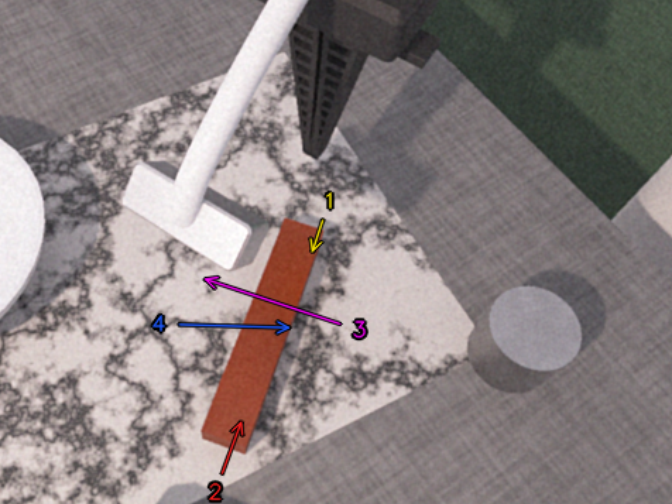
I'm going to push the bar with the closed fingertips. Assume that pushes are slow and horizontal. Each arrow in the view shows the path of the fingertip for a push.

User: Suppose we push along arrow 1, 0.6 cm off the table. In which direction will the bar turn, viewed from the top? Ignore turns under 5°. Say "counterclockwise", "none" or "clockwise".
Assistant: none
